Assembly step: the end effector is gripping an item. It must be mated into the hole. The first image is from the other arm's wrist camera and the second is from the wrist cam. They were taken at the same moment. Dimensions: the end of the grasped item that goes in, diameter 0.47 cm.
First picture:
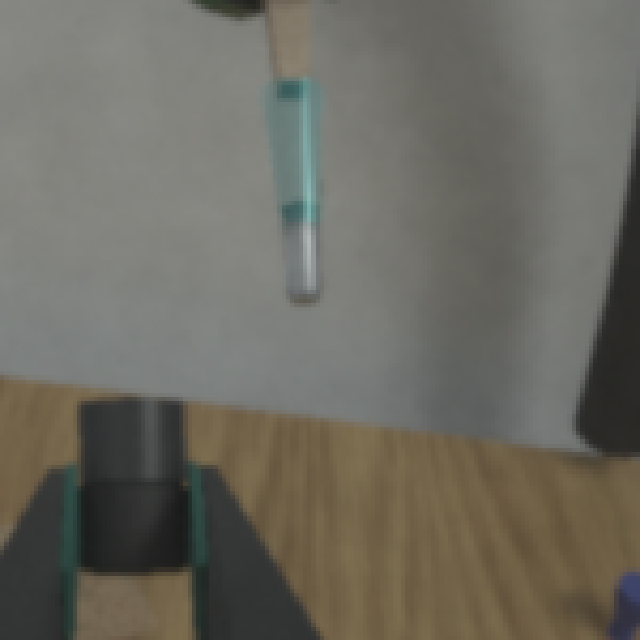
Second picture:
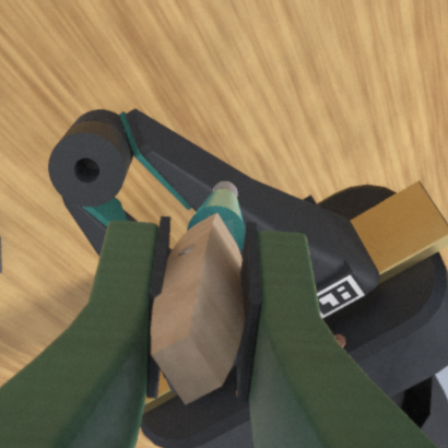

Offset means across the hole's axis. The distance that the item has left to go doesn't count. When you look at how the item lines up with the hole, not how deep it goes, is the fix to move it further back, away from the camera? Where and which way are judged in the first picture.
Yes
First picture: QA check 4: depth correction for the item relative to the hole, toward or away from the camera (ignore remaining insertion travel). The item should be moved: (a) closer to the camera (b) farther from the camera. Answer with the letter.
b
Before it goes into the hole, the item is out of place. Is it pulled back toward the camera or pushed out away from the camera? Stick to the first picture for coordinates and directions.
Pulled back
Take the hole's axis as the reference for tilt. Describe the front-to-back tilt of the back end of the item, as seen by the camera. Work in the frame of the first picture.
Leaning away from the camera
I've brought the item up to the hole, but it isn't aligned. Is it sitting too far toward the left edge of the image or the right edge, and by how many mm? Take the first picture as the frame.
The right edge, 24 mm
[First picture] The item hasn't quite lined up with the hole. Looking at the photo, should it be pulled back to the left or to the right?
It should be pulled back to the left.
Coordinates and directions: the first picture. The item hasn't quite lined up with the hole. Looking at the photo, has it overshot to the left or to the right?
It has overshot to the right.
